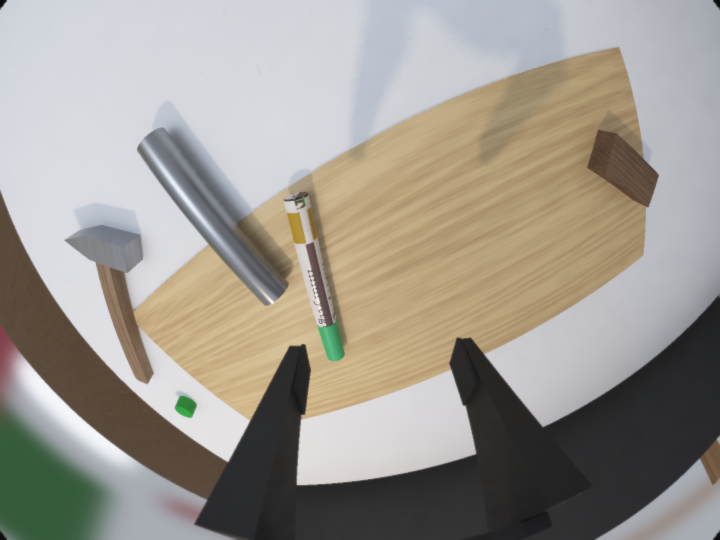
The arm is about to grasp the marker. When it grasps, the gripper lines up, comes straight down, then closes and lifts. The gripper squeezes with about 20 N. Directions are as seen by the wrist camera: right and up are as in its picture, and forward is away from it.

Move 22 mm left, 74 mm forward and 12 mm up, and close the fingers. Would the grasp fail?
Yes

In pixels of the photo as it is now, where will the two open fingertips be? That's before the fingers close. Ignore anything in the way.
[296, 307] and [388, 305]
